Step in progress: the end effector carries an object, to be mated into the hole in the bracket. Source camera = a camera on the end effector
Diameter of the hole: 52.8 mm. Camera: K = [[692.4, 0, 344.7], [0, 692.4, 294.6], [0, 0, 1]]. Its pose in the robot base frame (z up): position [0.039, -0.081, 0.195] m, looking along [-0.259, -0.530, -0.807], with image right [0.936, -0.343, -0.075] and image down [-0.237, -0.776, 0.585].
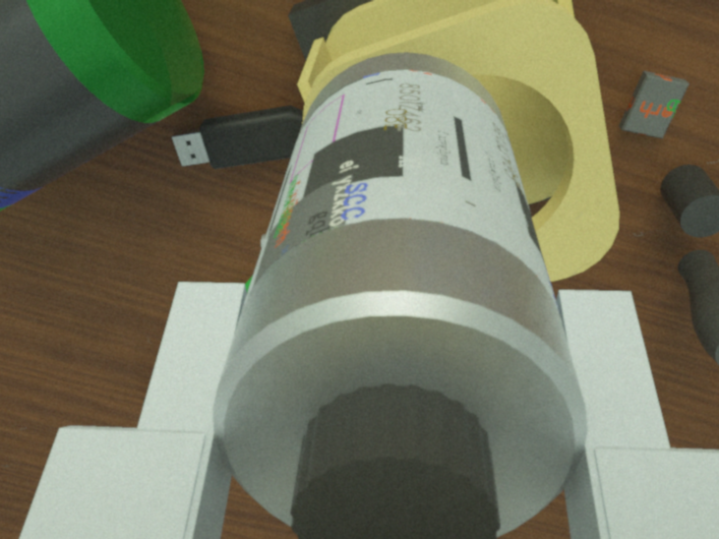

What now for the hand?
Shift the object 17.8 mm right and 12.0 mm away from the camera. Then slide it straight in.

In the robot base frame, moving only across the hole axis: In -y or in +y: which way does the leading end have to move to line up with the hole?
-y

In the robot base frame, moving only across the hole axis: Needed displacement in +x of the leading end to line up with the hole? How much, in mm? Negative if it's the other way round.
15.1

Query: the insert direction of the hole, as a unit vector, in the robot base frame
[0.00, 0.00, -1.00]

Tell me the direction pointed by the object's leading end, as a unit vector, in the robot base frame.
[0.00, 0.00, -1.00]
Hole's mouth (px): [472, 171]
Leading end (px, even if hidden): [401, 154]
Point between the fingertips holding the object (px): [398, 313]
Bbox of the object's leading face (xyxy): [307, 58, 498, 235]
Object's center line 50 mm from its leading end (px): [399, 263]
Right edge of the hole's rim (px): [573, 161]
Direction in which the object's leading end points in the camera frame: [0.08, -0.59, 0.81]
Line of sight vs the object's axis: 24°
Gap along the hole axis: 10.6 mm
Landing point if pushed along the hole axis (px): [402, 137]
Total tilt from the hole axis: 0°
